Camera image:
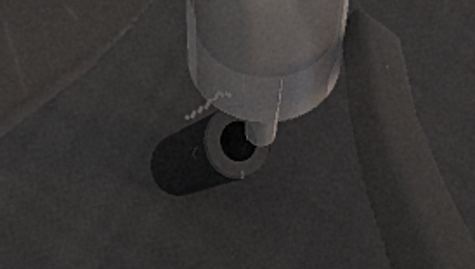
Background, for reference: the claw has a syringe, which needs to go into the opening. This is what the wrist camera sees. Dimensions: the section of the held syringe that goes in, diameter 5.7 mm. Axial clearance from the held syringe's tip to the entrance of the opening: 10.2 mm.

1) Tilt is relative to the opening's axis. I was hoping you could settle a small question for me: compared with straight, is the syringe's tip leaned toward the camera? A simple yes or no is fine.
No
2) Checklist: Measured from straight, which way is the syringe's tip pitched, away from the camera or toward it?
The tip is pitched 7° away from the camera.
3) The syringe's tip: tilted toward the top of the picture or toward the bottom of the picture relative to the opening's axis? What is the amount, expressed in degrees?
31° down
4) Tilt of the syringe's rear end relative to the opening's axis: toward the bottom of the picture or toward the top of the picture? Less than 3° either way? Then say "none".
up
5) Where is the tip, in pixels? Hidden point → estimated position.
[260, 133]
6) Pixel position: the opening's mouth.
[238, 141]
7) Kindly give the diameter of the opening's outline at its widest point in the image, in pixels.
41
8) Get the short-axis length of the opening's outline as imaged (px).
36
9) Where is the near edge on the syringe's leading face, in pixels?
[247, 139]
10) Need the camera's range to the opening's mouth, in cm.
15.3 cm
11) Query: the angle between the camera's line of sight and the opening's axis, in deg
20
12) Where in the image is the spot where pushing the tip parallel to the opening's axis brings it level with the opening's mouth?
[238, 141]
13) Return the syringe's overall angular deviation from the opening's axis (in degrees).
31
